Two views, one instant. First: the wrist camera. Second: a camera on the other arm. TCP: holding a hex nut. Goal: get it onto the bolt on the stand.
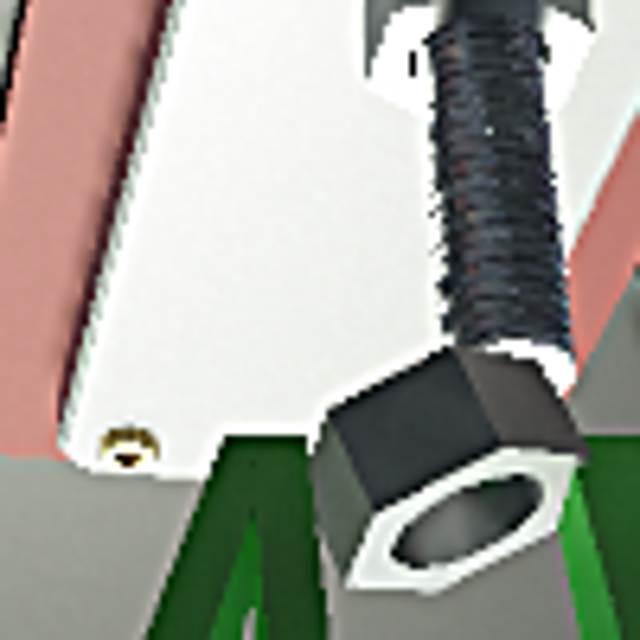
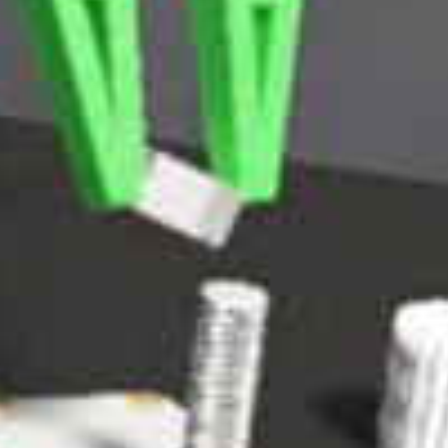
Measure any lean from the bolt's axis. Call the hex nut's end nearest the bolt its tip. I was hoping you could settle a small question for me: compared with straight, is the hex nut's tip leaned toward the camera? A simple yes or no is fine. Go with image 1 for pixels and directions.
Yes

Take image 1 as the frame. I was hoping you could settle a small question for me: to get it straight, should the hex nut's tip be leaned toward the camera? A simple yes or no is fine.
No

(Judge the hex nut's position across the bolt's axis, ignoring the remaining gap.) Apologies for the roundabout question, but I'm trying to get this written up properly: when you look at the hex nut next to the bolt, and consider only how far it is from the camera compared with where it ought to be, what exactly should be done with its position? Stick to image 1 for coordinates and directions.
Move it farther from the camera

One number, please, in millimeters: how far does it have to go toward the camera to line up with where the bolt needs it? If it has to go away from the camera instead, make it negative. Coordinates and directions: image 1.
-8.1 mm

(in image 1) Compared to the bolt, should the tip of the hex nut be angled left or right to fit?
Right.

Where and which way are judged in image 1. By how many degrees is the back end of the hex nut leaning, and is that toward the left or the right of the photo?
20°, toward the right.

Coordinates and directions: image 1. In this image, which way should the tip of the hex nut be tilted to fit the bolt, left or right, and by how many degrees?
Right, 20 degrees

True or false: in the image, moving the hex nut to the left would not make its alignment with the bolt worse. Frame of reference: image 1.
False

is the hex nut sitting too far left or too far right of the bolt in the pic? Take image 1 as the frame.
too far left
